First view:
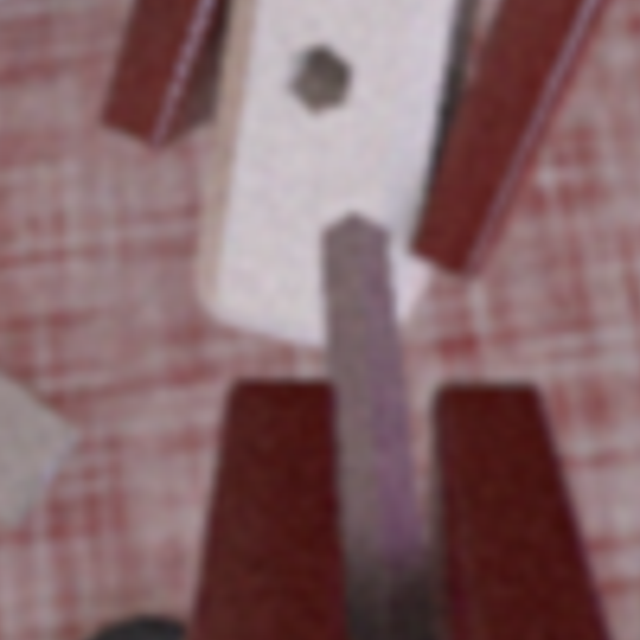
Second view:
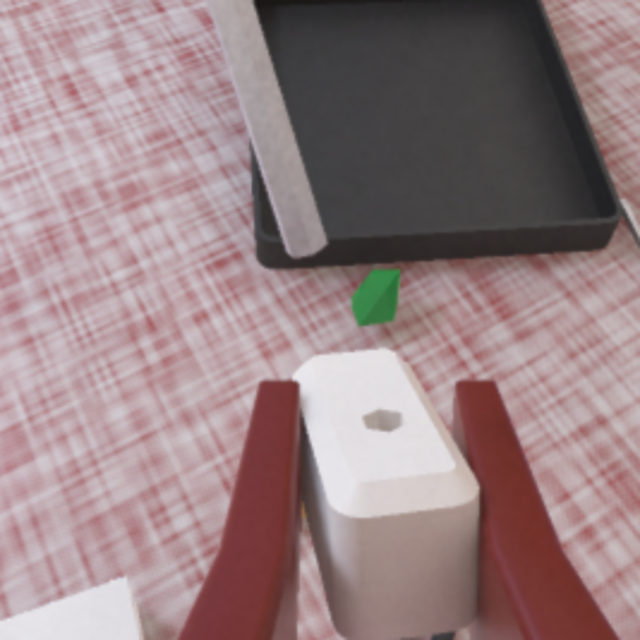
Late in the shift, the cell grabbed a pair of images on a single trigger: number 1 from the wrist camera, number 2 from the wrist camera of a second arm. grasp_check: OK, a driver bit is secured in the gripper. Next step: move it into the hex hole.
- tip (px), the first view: (354, 244)
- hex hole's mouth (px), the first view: (319, 78)
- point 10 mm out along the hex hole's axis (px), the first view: (282, 122)
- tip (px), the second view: (307, 249)
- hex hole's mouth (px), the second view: (384, 420)
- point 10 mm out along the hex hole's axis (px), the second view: (382, 334)
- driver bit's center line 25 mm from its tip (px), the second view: (237, 26)
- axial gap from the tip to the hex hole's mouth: 19.0 mm
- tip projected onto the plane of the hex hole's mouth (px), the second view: (313, 413)
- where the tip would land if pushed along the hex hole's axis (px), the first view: (415, 147)
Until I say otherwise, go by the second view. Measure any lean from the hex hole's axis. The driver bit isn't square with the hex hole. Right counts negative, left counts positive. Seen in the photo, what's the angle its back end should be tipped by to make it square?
-15°
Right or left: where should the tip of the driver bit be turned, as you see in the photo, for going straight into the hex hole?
left
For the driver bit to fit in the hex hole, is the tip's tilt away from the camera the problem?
Yes
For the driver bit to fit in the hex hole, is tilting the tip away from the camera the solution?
No
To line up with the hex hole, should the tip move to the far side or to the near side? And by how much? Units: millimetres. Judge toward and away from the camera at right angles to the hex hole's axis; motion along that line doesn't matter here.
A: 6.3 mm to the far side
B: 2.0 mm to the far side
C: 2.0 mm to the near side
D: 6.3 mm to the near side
C
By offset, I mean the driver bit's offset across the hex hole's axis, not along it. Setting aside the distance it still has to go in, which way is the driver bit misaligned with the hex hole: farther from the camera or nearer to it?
Farther
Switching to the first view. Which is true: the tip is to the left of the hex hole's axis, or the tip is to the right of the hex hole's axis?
right
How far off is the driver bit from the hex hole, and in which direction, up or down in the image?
4.3 mm down
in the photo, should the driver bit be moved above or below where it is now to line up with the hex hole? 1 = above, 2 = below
1
